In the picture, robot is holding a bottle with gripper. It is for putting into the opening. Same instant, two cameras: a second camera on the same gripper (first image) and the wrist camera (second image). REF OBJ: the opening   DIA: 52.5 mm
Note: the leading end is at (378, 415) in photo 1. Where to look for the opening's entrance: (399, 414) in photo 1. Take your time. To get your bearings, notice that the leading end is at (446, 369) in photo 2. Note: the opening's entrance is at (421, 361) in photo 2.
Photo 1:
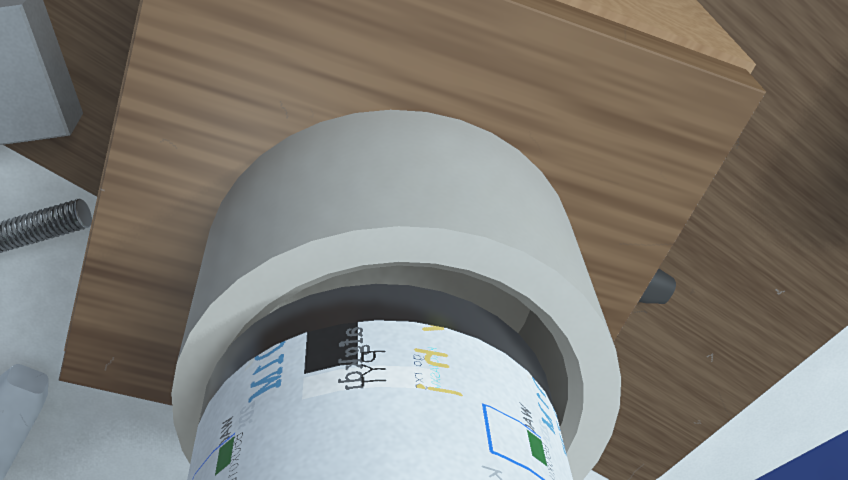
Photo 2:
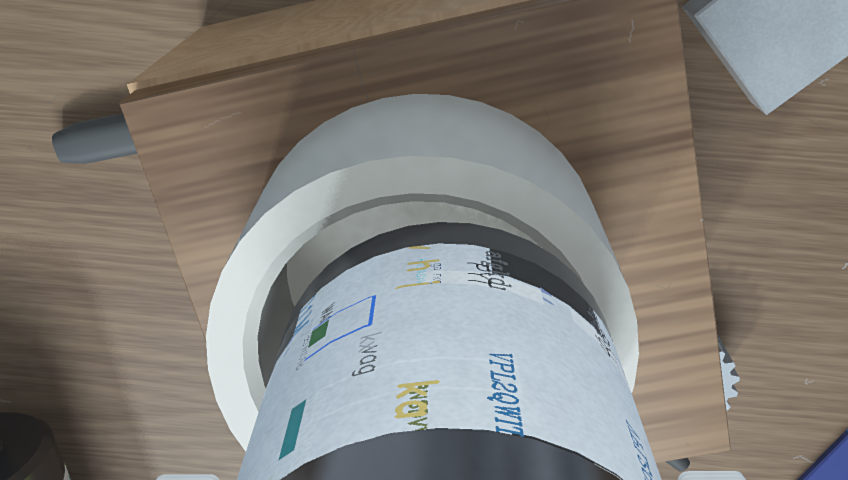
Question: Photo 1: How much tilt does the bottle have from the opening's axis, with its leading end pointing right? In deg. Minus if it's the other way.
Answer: 0
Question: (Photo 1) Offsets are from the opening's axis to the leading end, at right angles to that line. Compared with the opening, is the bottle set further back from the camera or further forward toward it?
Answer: Further forward
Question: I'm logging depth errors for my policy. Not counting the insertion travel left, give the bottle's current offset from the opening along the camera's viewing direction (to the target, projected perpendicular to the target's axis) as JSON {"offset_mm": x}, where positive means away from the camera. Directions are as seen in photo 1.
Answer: {"offset_mm": -2}
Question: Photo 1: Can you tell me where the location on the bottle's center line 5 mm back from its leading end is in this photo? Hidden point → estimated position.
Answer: (379, 439)
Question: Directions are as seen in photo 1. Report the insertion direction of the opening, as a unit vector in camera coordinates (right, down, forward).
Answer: [-0.06, -0.55, 0.84]
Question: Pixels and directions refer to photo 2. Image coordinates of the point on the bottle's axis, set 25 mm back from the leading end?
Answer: (447, 469)
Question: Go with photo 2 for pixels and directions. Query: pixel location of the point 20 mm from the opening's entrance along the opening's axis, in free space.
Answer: (419, 436)
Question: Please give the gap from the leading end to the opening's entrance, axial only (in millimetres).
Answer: 2 mm
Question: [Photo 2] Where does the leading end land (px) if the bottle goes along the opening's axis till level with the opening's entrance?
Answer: (446, 362)
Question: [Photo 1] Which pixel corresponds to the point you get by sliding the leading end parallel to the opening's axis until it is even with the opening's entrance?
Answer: (378, 405)
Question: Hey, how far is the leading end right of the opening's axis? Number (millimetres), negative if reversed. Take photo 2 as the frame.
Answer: +4
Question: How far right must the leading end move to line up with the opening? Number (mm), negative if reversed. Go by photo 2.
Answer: -4
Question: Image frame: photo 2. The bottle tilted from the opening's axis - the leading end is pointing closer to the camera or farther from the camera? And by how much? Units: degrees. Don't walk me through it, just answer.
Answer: 0°
